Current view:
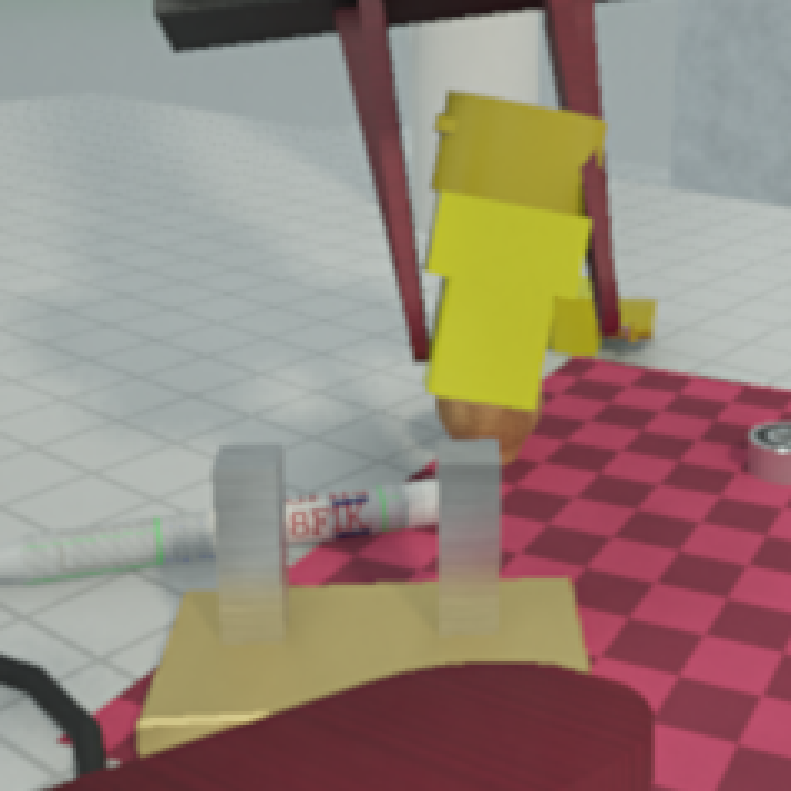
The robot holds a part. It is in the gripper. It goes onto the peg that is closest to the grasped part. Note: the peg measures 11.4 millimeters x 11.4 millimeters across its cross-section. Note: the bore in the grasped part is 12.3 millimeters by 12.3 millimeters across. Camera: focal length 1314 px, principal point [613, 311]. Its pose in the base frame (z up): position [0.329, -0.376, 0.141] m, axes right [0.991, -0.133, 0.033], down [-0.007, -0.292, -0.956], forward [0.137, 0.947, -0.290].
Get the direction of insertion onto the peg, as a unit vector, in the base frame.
[0.00, 0.00, -1.00]
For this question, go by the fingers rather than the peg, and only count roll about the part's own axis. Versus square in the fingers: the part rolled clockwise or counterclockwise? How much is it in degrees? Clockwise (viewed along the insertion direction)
4° counterclockwise
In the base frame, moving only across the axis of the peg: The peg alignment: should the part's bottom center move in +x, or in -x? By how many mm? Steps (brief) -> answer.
Move right ≈ -1.6 mm, along [1.00, -0.03, 0.00]
Move away from the camera ≈ 0.0 mm, along [0.03, 1.00, 0.00]
x: -1.6 × 1.0 + 0.0 × 0.03 = -1.6 mm
=> 1.6 mm -x
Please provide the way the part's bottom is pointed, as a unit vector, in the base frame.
[-0.18, -0.23, -0.96]
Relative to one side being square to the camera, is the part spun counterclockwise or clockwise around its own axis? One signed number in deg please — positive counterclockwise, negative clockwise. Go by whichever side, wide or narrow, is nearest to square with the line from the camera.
6
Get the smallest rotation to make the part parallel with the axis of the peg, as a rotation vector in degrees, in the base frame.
[13, -10, 0]
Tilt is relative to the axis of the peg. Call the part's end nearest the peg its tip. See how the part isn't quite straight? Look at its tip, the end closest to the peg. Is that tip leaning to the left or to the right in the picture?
Left
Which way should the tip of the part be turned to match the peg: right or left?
Right
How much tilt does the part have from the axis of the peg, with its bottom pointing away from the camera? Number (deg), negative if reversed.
-14
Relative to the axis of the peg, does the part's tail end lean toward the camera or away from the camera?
away
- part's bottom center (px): [477, 395]
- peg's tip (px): [468, 451]
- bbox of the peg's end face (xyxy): [437, 439, 500, 464]
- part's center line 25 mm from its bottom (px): [501, 262]
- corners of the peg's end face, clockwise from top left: [437, 440], [497, 439], [500, 462], [437, 464]
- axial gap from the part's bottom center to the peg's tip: 11.0 mm
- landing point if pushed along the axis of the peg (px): [477, 451]
